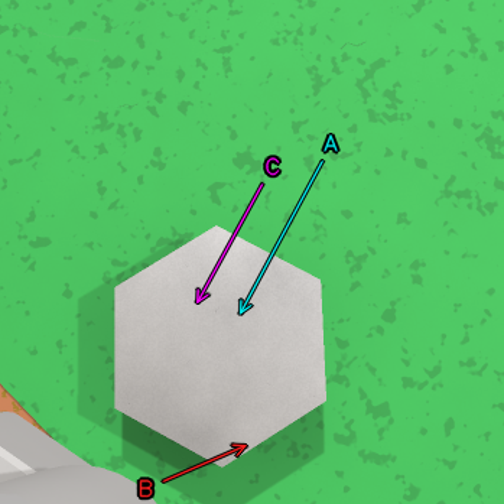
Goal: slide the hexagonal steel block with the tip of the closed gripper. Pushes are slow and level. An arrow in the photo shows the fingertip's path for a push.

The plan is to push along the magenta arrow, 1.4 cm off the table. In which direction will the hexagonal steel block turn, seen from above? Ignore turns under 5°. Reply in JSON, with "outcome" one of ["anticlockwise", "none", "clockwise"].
{"outcome": "anticlockwise"}
